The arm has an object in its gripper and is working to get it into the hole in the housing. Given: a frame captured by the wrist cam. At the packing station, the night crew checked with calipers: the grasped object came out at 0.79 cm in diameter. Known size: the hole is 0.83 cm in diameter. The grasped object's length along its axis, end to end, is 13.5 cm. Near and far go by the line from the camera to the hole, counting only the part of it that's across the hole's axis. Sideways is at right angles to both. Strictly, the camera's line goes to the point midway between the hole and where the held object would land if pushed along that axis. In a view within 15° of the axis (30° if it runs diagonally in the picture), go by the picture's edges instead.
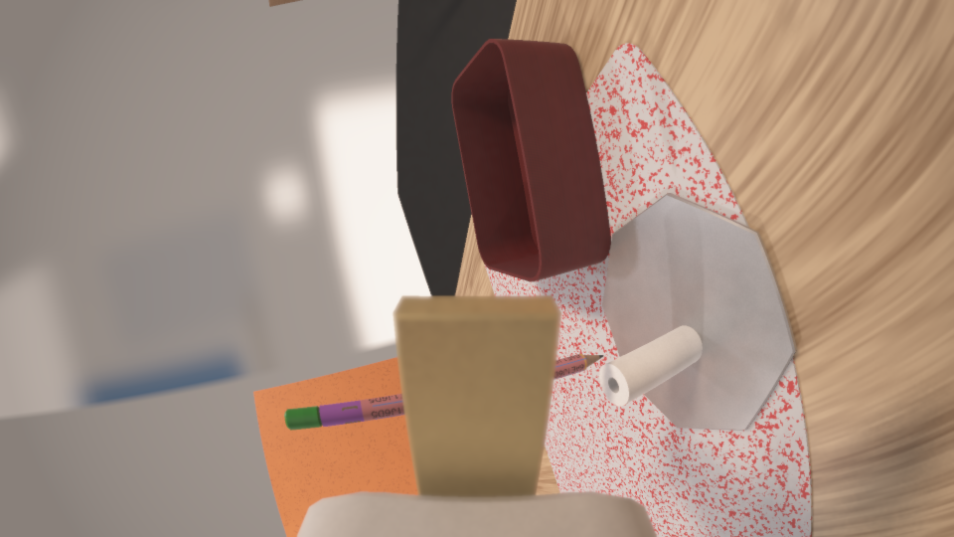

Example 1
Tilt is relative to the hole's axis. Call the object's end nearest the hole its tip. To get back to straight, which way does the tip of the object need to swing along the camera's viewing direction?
Toward the camera
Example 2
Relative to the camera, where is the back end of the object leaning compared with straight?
Toward the camera
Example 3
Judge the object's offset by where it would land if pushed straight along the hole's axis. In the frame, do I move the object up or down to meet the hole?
down
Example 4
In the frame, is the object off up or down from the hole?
up
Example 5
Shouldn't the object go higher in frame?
No
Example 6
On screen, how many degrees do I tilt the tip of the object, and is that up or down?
5°, up
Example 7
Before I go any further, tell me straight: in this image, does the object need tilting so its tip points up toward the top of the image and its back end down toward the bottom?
Yes
